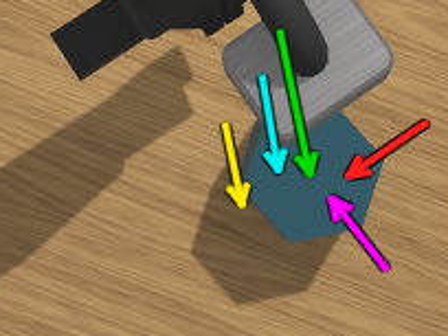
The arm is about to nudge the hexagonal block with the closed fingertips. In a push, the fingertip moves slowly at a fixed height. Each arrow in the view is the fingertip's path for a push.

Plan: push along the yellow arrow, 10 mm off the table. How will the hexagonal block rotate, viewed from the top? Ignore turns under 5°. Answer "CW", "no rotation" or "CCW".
CCW
